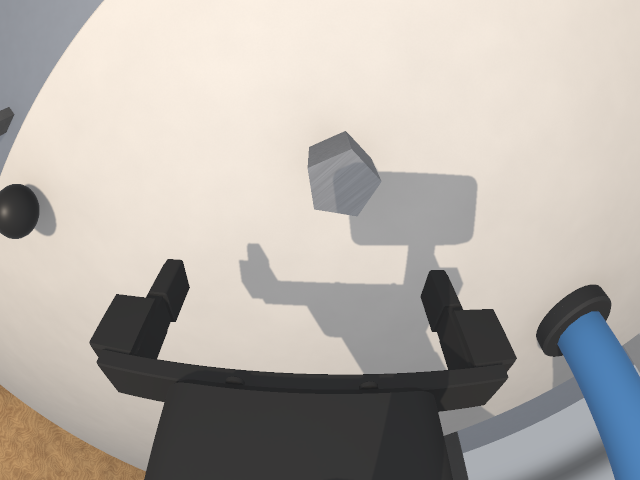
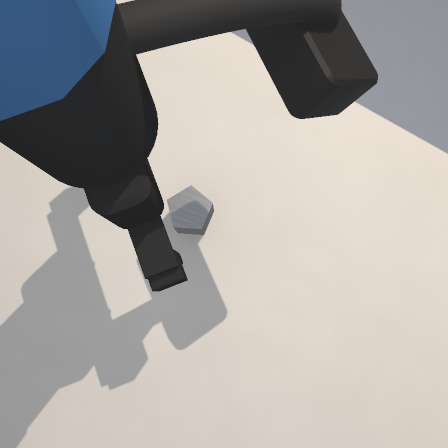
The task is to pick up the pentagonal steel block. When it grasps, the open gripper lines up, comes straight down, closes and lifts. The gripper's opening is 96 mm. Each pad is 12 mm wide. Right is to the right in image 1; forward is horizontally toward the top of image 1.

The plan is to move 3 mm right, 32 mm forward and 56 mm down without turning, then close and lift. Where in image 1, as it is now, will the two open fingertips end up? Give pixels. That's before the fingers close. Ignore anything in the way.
[217, 151] and [409, 160]

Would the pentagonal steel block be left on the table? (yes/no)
no

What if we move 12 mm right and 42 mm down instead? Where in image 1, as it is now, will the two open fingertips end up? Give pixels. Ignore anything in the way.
[236, 219] and [424, 227]

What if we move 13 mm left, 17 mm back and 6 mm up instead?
[166, 312] and [389, 324]

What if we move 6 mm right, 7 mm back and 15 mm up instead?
[194, 314] and [444, 322]

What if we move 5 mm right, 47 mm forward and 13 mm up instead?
[153, 180] and [477, 195]
